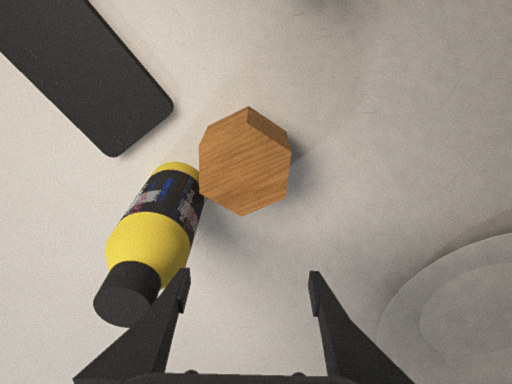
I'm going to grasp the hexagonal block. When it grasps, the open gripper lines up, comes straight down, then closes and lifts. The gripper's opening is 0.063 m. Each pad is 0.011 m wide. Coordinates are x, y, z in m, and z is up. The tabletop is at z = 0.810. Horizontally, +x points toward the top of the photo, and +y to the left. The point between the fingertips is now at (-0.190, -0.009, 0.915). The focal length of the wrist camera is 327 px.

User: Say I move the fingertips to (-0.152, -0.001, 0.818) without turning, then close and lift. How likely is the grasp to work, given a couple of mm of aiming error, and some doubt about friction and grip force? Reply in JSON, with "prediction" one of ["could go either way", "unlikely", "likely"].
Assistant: {"prediction": "could go either way"}

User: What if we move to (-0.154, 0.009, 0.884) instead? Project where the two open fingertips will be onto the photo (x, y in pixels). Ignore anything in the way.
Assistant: (163, 188) and (274, 191)

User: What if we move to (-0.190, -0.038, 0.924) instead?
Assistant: (245, 287) and (368, 290)

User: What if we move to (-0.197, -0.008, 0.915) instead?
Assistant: (191, 284) and (306, 287)

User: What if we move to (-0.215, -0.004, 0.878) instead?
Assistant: (197, 263) and (290, 265)
